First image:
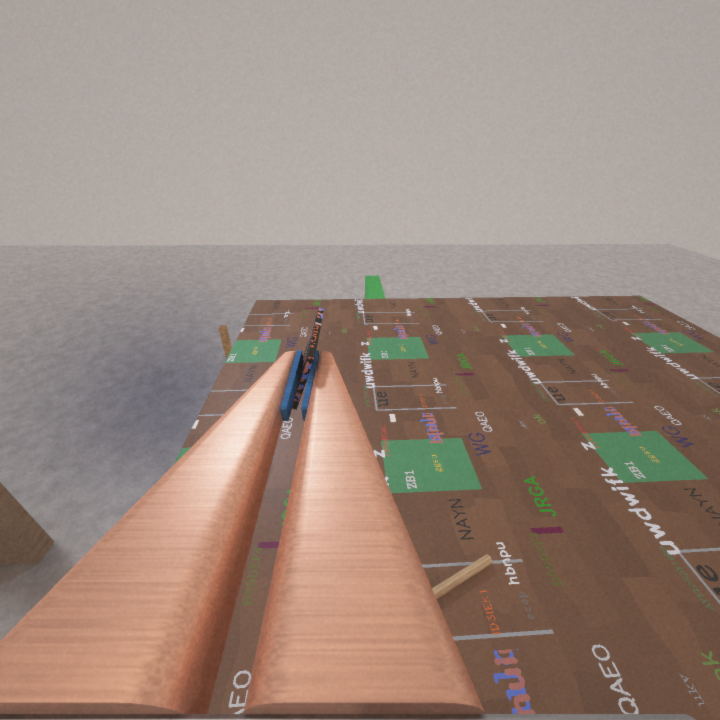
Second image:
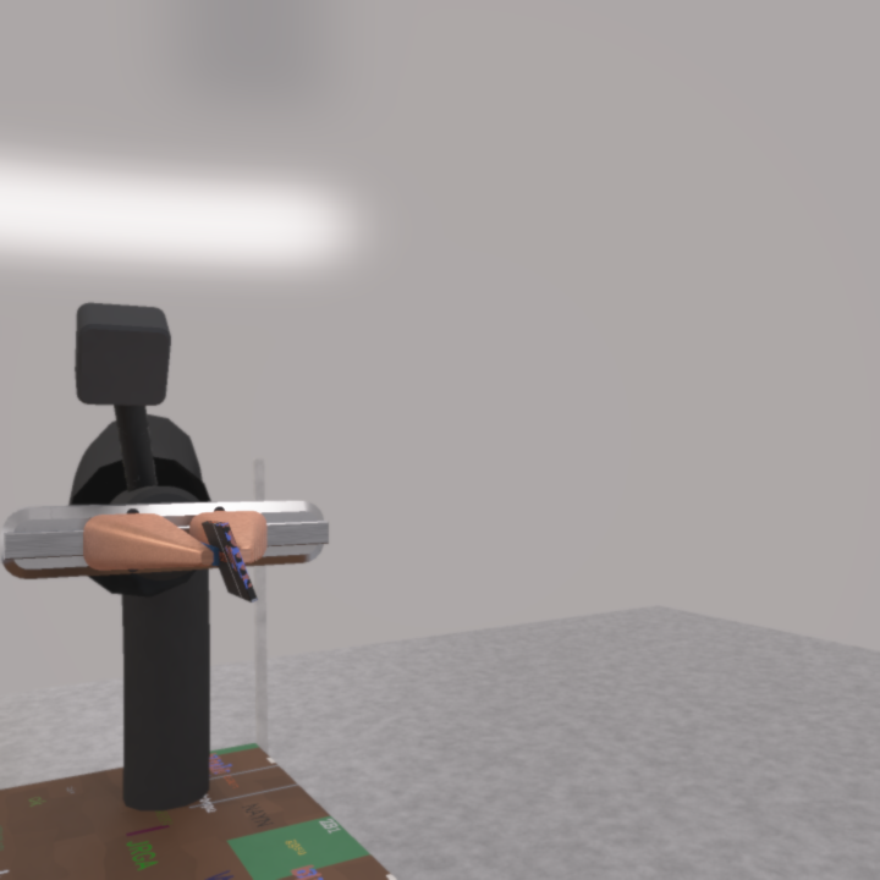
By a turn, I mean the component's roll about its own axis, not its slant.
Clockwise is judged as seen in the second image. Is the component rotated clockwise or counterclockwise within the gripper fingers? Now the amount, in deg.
20 degrees counterclockwise
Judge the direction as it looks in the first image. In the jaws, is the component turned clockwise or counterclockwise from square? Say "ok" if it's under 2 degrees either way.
clockwise
